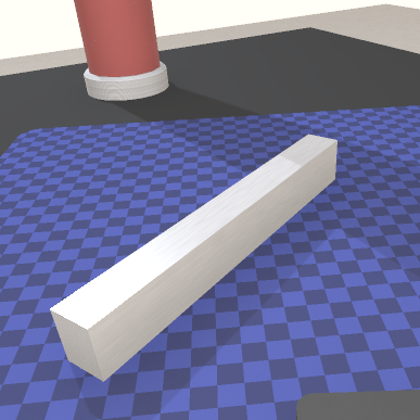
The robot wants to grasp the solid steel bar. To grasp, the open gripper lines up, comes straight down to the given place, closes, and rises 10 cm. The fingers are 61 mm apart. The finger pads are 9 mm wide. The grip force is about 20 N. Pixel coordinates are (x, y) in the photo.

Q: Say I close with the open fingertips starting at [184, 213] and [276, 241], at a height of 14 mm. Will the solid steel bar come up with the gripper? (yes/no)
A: yes
